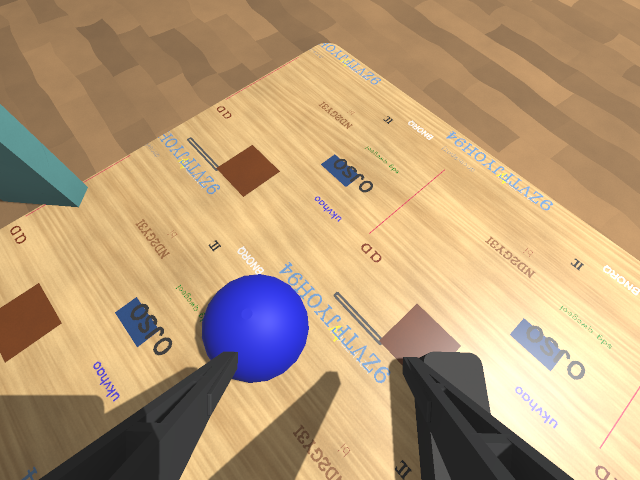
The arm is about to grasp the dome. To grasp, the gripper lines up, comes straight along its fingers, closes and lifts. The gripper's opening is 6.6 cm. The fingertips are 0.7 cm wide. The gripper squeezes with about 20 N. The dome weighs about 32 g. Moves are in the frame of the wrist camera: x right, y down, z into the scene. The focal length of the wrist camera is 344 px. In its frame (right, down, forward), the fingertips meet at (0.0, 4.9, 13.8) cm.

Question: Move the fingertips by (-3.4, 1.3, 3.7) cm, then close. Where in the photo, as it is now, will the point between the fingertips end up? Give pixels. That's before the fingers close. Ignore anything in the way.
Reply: (252, 362)

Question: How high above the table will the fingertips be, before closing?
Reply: 1.1 cm

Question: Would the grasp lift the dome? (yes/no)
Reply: no
